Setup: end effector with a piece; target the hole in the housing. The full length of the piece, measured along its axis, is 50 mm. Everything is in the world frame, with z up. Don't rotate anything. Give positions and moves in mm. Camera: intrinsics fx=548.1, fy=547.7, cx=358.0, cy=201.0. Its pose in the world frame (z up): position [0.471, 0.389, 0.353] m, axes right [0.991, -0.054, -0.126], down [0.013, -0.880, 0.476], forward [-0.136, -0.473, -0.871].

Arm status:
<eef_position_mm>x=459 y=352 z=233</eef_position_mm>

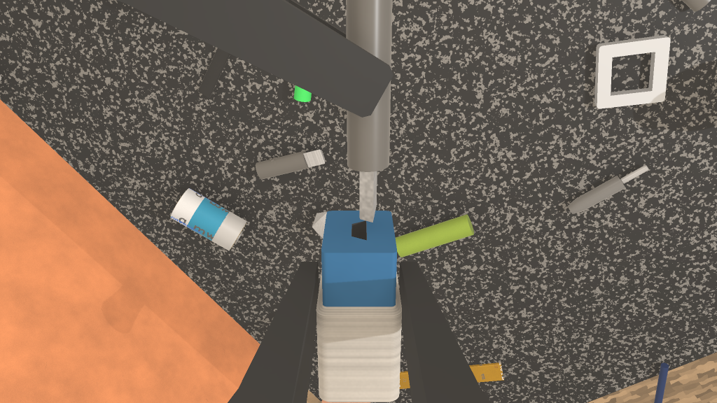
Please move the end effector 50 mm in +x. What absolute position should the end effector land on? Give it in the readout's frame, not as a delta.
x=509 y=352 z=233

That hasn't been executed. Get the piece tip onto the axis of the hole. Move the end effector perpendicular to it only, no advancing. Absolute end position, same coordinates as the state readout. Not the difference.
x=457 y=352 z=236
